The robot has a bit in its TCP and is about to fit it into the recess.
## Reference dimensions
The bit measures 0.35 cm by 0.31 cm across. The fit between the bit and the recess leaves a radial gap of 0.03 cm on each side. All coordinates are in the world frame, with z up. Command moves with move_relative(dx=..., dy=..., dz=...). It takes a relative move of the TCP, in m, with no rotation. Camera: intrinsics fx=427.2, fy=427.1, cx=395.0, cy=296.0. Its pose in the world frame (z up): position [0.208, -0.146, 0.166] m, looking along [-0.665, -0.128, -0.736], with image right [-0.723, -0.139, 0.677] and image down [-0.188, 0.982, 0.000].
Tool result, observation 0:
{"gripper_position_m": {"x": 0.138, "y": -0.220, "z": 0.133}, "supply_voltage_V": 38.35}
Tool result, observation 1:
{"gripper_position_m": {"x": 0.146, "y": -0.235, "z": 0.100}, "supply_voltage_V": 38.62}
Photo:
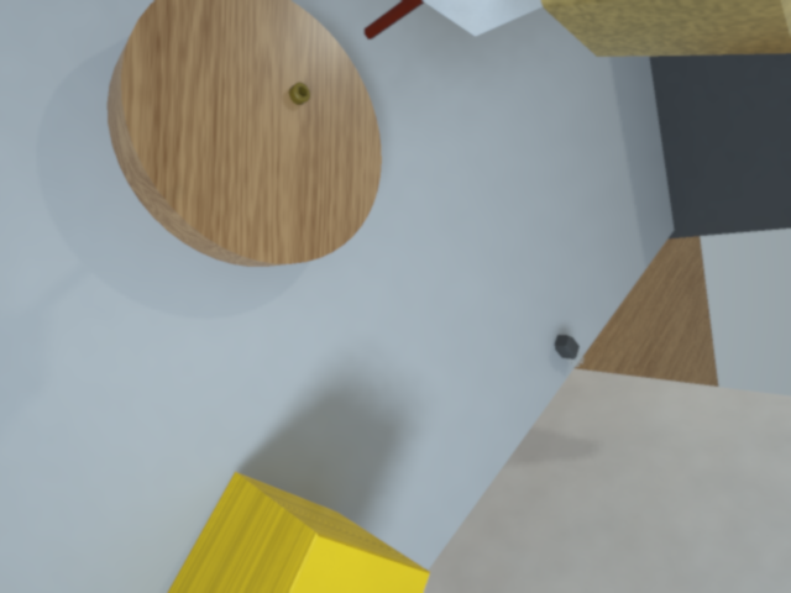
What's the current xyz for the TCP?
{"x": 0.146, "y": -0.235, "z": 0.100}

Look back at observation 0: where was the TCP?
{"x": 0.138, "y": -0.220, "z": 0.133}
